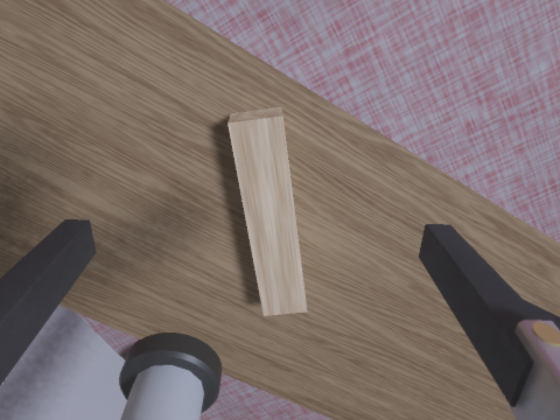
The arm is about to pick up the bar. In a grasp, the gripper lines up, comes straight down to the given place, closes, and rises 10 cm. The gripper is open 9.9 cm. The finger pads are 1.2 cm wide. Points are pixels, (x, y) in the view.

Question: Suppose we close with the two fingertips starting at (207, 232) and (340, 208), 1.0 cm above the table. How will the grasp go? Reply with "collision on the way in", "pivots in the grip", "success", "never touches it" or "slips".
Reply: success
